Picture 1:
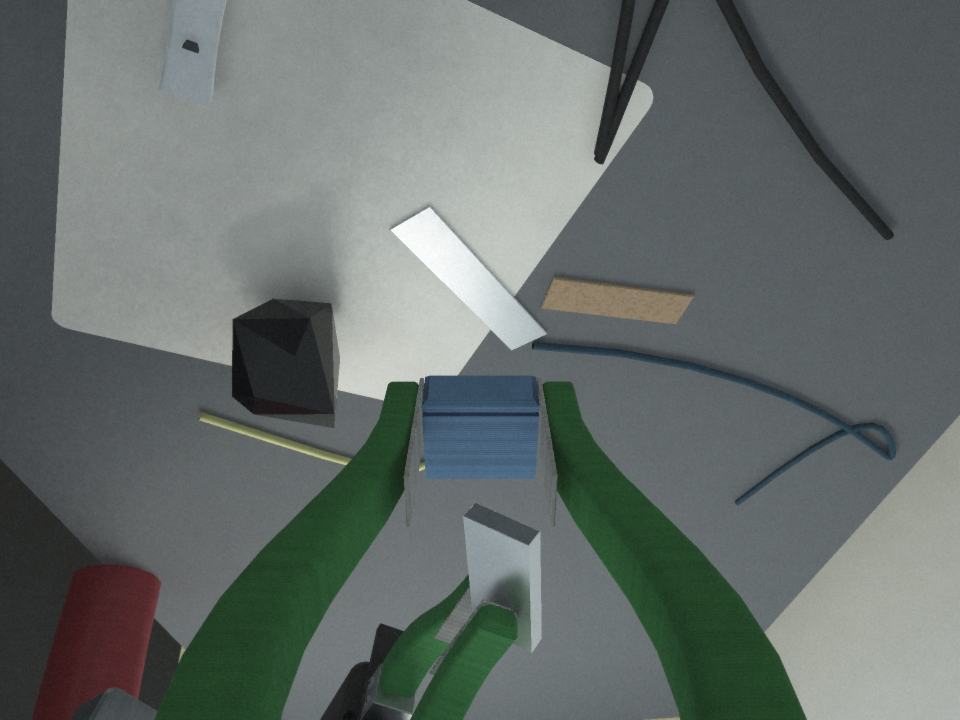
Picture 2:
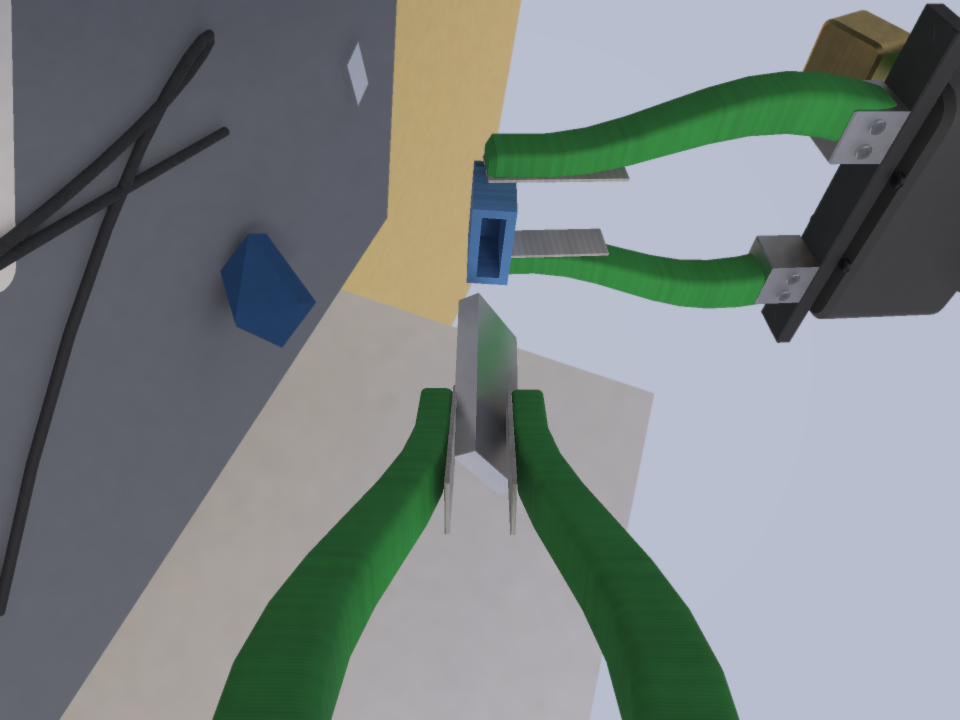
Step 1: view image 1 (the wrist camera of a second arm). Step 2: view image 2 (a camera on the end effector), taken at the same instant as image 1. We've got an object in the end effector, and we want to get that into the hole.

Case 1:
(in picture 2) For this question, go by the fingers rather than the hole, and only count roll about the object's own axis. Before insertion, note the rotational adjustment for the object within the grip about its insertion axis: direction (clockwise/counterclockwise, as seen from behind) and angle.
Clockwise, 30°

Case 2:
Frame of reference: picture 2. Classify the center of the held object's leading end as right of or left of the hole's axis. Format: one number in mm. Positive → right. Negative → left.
-0.6

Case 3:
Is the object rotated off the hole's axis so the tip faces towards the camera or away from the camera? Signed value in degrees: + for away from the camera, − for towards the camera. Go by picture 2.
-3

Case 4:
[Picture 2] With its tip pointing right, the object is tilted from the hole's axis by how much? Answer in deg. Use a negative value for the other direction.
0

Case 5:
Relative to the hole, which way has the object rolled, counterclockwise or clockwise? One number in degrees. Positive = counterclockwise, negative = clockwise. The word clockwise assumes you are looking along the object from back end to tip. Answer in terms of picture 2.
34

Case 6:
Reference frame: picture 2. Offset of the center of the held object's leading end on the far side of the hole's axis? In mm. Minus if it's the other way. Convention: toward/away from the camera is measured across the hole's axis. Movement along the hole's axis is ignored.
5.5

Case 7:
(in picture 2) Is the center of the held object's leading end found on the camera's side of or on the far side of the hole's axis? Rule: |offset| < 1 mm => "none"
Far side
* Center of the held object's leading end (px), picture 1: [500, 523]
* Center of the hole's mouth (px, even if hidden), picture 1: [480, 462]
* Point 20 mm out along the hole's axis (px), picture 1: [480, 518]
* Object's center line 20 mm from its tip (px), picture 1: [503, 572]
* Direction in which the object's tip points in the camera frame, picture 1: [-0.06, -0.83, -0.55]
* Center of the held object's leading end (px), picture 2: [488, 319]
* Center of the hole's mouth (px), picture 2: [490, 249]
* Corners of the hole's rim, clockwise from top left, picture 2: [481, 217], [506, 219], [498, 278], [476, 276]
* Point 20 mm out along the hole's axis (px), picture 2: [490, 299]
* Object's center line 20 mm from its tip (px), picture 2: [488, 379]
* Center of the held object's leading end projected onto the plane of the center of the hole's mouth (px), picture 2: [488, 263]
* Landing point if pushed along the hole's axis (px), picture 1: [502, 462]
